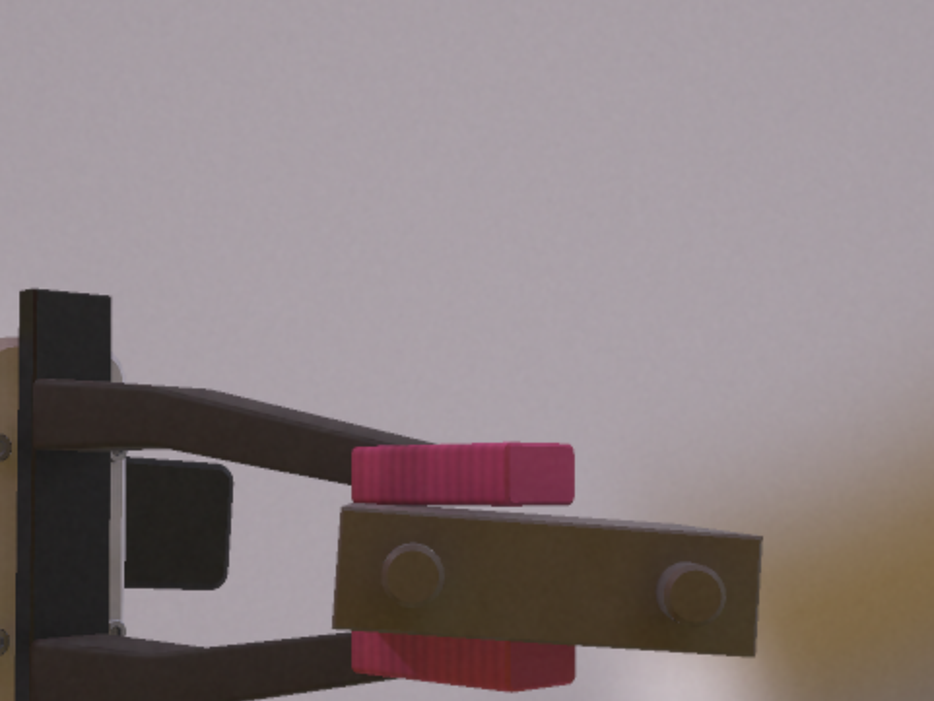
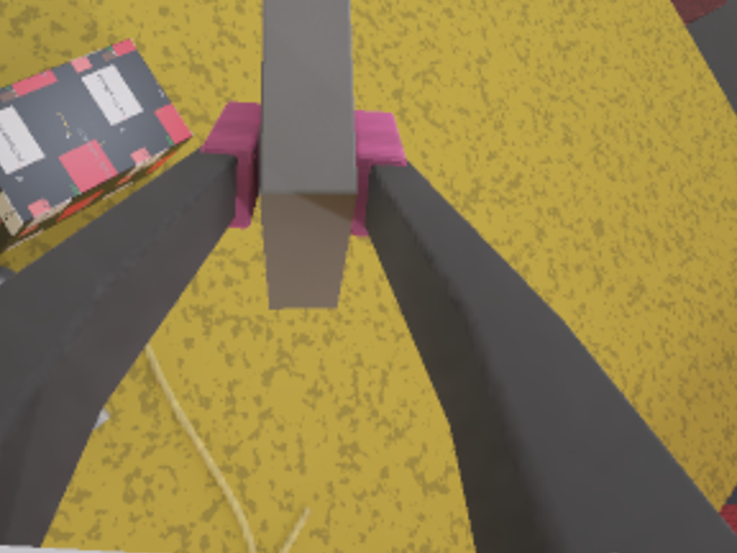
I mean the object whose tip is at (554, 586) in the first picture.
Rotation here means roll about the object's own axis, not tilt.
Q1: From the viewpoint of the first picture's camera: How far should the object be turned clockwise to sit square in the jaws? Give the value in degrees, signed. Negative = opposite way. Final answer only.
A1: -4

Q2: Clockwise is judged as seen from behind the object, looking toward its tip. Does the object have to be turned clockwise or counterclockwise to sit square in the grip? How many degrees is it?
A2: Clockwise, 4 degrees

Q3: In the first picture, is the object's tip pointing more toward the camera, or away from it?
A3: Toward

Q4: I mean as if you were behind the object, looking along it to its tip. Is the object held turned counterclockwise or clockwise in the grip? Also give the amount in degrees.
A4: Counterclockwise, 4 degrees
